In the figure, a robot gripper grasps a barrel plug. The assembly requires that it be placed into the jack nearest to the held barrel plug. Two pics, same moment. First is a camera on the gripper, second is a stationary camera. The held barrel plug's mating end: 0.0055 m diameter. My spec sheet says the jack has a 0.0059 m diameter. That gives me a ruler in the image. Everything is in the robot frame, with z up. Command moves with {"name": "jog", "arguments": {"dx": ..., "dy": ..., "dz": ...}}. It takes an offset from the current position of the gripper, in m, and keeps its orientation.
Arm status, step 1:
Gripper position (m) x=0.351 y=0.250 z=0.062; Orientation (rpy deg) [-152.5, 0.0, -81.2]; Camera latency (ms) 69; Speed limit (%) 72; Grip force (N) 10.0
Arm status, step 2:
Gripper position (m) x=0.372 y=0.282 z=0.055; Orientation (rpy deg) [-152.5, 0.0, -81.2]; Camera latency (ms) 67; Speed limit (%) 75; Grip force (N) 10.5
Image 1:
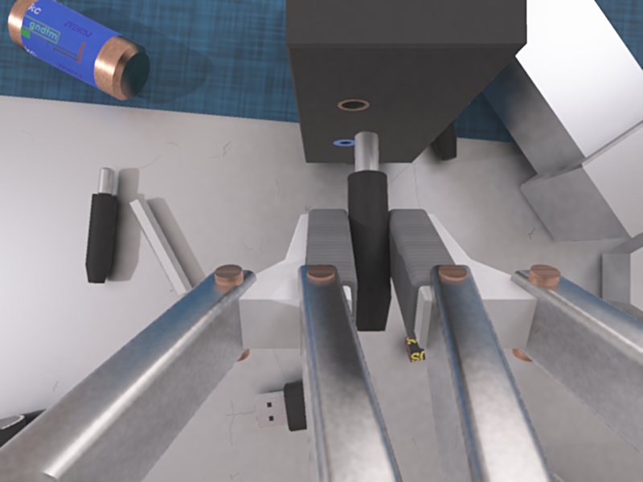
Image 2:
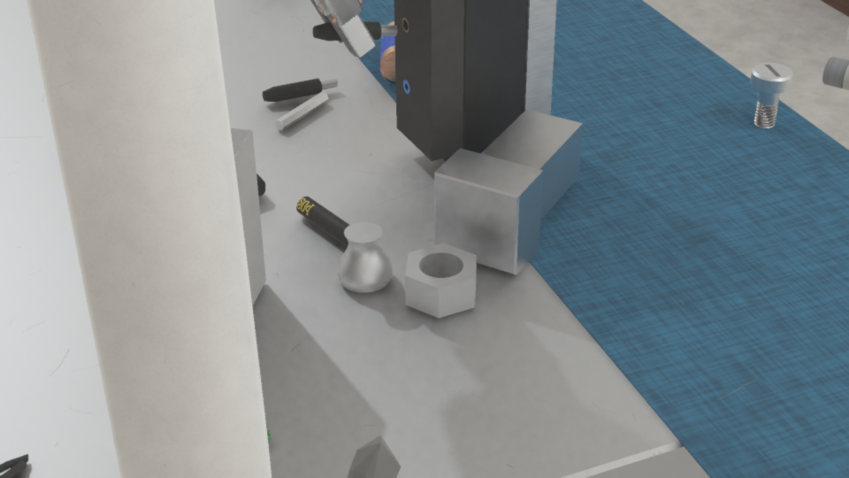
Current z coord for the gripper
0.055 m
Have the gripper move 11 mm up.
{"name": "jog", "arguments": {"dx": 0.000, "dy": 0.000, "dz": 0.011}}
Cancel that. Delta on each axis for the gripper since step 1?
x=0.021 y=0.032 z=-0.007
